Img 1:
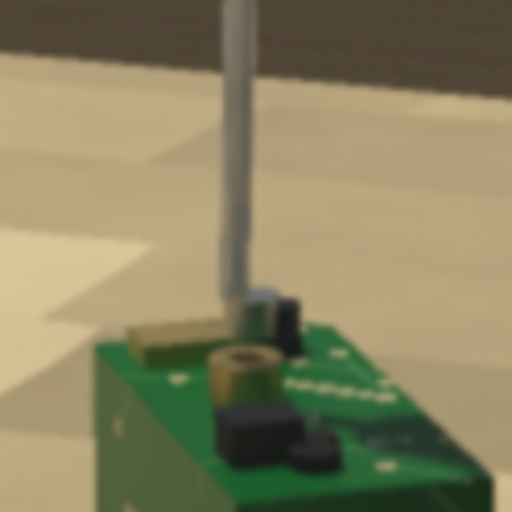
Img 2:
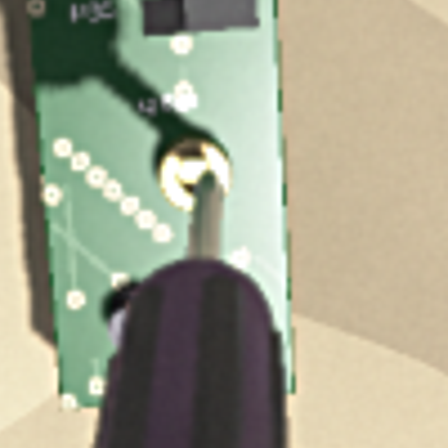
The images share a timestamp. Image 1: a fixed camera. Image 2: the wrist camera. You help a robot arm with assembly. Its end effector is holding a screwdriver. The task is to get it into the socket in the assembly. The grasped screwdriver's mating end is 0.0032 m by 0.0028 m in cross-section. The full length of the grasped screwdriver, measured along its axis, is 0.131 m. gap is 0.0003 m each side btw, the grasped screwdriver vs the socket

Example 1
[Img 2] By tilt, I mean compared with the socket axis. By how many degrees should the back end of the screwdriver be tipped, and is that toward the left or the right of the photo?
2°, toward the right.
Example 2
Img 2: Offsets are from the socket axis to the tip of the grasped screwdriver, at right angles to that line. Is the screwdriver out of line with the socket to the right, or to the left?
right
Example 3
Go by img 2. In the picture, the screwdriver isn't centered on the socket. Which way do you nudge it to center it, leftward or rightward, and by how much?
Leftward, 1.2 mm
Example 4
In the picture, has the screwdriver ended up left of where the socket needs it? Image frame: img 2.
No
